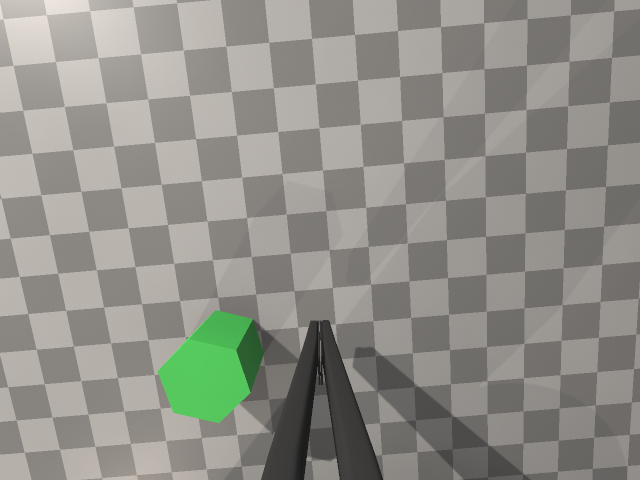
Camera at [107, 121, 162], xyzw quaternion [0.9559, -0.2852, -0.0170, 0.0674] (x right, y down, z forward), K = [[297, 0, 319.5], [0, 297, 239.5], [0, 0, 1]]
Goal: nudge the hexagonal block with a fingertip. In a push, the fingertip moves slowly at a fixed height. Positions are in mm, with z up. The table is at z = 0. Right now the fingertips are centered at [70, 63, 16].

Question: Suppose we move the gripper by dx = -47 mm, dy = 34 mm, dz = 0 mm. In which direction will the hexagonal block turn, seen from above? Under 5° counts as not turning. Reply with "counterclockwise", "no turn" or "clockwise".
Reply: counterclockwise
